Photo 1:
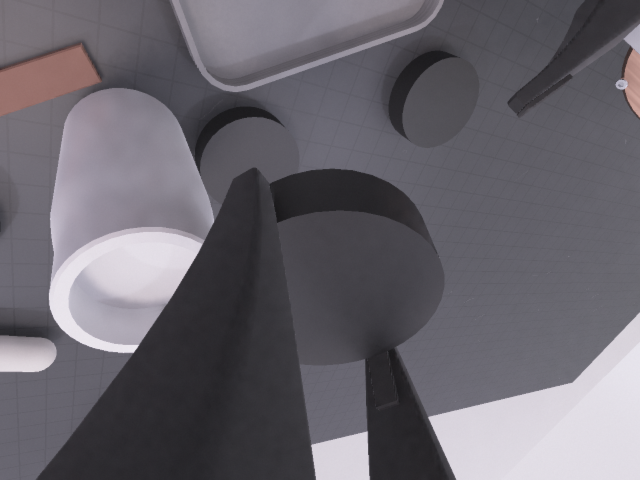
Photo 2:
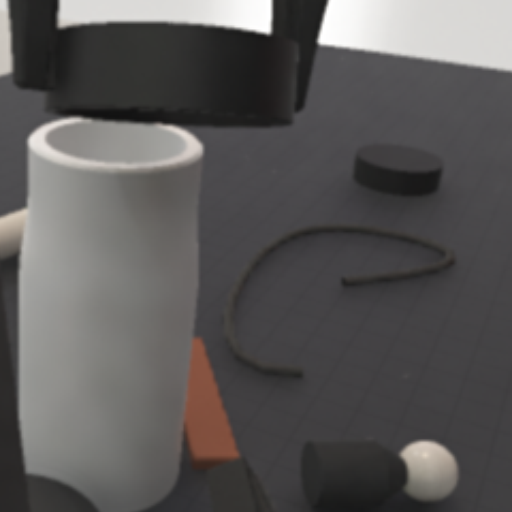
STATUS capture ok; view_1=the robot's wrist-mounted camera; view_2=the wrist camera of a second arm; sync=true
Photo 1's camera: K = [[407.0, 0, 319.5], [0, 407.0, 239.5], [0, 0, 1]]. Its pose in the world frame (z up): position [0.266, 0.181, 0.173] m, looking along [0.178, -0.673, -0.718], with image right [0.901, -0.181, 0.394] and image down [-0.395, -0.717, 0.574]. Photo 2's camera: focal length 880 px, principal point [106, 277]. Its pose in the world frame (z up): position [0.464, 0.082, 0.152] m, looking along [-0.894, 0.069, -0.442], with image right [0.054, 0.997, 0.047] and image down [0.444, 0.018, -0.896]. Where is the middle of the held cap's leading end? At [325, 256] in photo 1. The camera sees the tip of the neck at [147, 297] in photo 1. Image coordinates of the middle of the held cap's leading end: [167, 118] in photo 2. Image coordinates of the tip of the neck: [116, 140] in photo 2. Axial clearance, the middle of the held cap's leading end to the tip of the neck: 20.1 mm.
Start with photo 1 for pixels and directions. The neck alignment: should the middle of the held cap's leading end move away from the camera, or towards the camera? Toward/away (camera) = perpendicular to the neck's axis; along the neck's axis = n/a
Away
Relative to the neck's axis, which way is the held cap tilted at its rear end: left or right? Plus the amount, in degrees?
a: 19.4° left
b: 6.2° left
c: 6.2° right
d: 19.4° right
a
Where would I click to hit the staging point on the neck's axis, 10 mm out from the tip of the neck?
[151, 323]
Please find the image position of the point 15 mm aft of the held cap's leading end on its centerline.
[330, 300]
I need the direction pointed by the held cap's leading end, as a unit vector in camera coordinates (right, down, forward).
[-0.07, -0.65, 0.76]
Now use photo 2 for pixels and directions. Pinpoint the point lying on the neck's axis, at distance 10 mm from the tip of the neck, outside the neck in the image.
[118, 103]
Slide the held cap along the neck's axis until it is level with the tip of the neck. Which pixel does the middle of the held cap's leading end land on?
[160, 207]
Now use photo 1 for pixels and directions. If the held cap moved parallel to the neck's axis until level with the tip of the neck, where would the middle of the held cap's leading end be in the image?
[298, 214]
